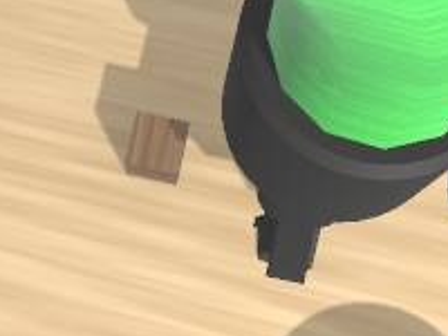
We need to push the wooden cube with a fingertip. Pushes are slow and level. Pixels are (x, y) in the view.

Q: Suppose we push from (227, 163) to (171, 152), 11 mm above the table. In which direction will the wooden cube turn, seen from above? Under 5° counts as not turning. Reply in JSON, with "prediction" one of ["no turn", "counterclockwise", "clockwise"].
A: {"prediction": "no turn"}
